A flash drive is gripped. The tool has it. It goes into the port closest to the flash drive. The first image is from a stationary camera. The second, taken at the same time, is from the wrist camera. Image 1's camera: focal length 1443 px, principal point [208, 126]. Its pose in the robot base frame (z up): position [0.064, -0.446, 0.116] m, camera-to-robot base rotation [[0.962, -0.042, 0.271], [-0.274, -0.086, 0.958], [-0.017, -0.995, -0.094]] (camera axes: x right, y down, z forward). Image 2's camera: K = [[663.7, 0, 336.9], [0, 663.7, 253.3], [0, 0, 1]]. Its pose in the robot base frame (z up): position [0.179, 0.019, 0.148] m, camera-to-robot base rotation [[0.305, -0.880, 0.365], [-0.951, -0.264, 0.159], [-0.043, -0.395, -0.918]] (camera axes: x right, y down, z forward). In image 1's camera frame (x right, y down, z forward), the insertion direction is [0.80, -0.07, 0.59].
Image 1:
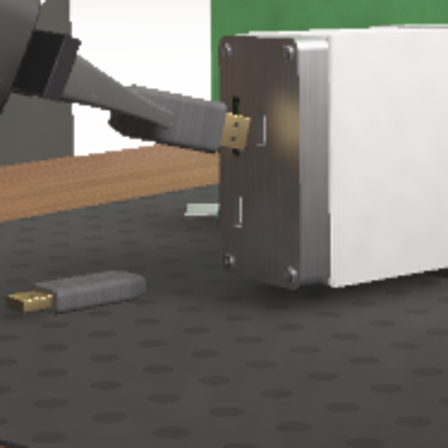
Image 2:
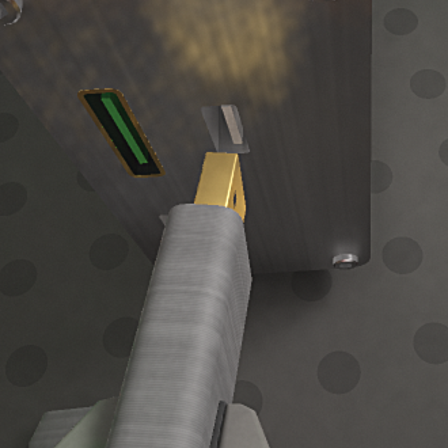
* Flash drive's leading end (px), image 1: [244, 133]
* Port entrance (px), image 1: [261, 129]
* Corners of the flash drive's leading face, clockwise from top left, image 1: [244, 116], [251, 118], [244, 150], [237, 149]
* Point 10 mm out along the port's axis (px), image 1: [239, 131]
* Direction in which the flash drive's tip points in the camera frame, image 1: [0.84, 0.17, 0.52]
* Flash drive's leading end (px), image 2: [227, 181]
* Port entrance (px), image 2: [226, 131]
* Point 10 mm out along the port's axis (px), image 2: [225, 190]
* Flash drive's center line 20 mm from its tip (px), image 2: [203, 296]
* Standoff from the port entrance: 7.9 mm
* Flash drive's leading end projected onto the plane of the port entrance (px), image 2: [227, 135]
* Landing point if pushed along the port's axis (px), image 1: [261, 132]
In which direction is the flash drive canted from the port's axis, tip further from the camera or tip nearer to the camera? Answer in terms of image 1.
Nearer
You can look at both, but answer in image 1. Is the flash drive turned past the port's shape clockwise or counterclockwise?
clockwise
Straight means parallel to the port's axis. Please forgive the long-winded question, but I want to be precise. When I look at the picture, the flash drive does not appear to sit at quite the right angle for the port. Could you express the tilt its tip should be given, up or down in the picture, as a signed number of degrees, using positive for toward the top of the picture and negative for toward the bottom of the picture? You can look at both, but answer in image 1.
+14°
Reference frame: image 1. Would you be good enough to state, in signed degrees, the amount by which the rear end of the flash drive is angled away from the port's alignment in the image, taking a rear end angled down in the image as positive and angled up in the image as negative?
-14°
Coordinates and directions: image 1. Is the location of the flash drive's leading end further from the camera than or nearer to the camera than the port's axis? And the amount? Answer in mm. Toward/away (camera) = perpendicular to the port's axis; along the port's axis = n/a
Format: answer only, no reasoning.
0.1 mm further
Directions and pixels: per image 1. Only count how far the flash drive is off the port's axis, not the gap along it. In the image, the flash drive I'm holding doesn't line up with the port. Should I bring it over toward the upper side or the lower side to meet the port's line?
upper
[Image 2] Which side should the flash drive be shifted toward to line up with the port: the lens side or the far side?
the lens side
